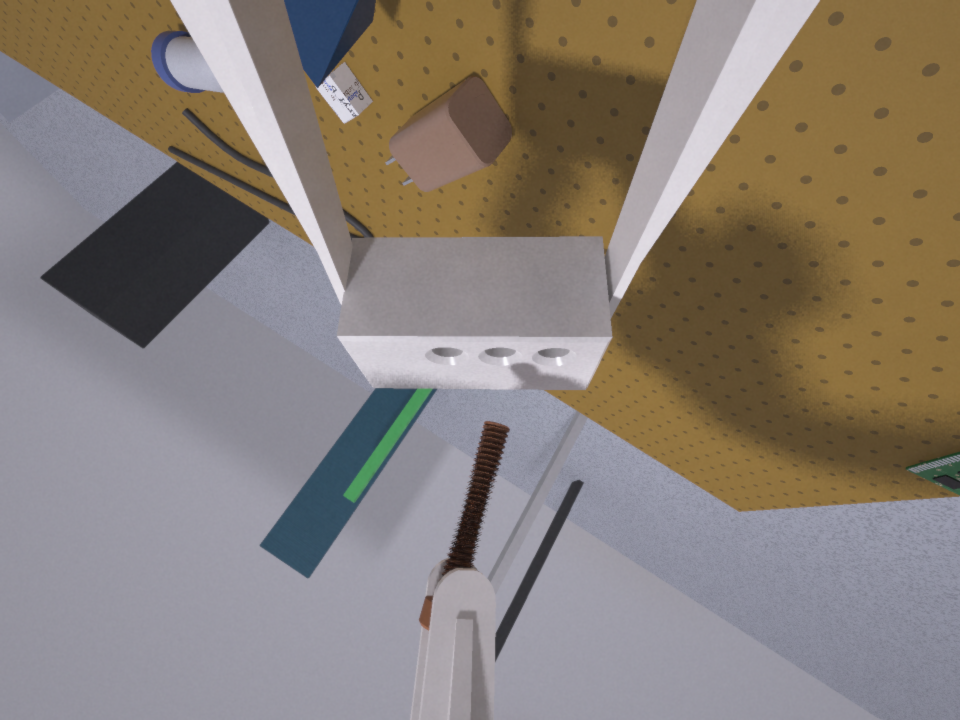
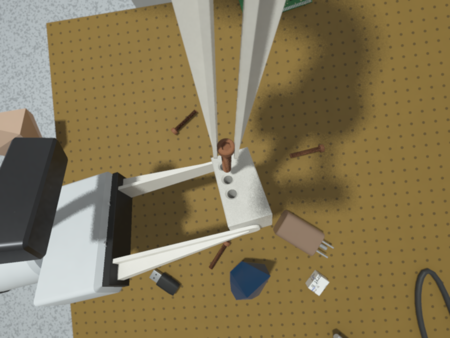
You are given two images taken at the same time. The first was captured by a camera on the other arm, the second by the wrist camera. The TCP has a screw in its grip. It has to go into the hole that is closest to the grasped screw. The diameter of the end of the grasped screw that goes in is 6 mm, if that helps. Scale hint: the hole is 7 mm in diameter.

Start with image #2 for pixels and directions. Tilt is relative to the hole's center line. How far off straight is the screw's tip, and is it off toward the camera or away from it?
14.9°, away from the camera
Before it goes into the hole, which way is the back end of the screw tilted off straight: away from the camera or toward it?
The back end is tilted 14.9° toward the camera.
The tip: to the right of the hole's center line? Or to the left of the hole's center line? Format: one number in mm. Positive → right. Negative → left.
1.8
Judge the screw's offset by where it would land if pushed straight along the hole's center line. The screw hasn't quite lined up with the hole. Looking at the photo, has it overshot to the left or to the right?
It has overshot to the right.
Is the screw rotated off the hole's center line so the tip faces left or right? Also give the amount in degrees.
4.2° left
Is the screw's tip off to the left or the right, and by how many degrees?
The left, 4.2°
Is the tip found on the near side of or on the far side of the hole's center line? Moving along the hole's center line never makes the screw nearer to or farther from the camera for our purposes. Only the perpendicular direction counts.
Near side
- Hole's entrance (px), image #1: [500, 356]
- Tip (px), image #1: [497, 425]
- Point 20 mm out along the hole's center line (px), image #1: [499, 445]
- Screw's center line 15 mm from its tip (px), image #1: [478, 494]
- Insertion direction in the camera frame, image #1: [0.03, -0.92, 0.40]
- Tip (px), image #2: [227, 168]
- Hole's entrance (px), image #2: [227, 178]
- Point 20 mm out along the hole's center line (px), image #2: [223, 165]
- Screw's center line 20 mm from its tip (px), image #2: [226, 159]
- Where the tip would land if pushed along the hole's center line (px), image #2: [230, 178]
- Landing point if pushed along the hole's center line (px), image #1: [497, 360]
